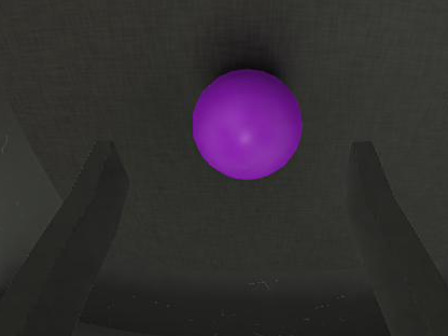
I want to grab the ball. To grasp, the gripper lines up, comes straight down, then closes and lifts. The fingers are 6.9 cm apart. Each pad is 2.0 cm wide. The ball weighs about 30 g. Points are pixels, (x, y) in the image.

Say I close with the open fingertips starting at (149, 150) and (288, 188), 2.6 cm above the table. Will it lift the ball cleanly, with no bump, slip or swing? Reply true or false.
false
